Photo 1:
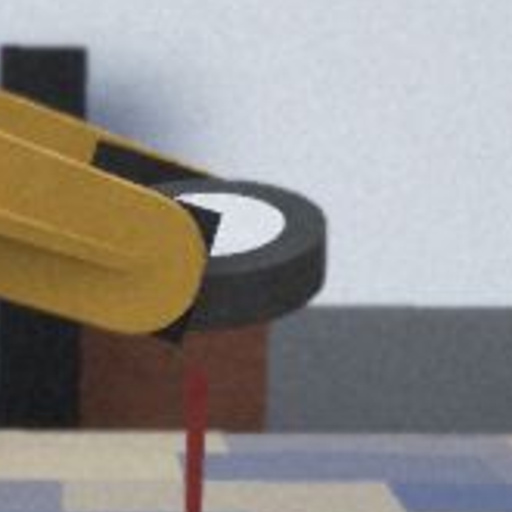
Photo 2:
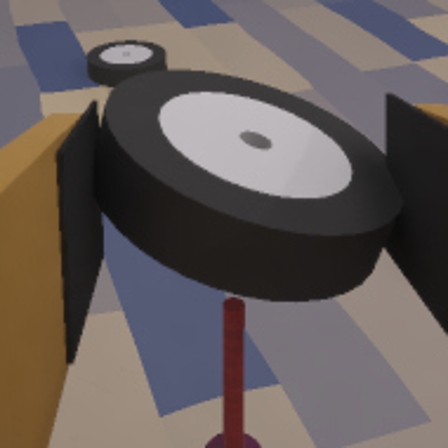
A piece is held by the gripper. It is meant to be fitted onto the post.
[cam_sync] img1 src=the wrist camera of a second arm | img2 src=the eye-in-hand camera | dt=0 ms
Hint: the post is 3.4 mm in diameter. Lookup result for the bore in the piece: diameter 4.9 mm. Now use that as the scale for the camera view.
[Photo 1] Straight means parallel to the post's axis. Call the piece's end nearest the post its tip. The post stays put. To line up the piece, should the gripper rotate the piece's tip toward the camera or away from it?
Rotate the tip 16.5° toward the camera.
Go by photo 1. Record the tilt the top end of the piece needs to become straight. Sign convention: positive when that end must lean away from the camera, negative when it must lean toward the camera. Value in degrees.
16.5°
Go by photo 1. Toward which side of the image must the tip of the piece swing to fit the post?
Left
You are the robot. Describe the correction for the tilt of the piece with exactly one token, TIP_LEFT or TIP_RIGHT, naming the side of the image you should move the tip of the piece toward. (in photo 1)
TIP_LEFT
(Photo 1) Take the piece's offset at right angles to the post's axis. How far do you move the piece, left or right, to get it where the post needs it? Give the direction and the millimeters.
1.2 mm left
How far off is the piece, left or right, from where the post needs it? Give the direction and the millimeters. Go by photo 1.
1.2 mm right
